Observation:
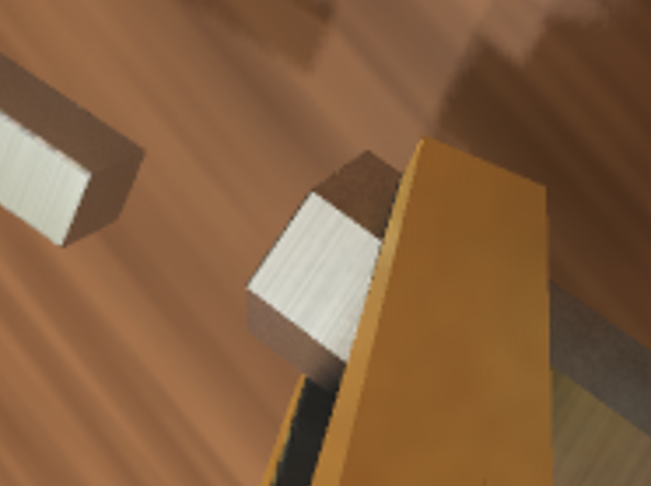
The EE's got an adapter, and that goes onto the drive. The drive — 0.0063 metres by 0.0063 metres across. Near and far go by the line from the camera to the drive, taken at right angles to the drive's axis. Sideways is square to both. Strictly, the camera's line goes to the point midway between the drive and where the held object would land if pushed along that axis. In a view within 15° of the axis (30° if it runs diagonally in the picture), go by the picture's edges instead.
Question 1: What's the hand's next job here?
Swing the adapter's tail end 2° up in the image, pivoting on its leading end. Turn it 24° counterclockwise, as seen from its tail end. Move the adapter 5 mm down in the image and 3 mm toward the camera. Then guide it straight on.
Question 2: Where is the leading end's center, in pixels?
(305, 236)
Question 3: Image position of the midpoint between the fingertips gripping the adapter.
(419, 280)
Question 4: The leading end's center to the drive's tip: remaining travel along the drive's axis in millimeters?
13 mm
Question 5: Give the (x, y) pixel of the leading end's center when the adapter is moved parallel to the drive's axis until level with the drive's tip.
(167, 144)
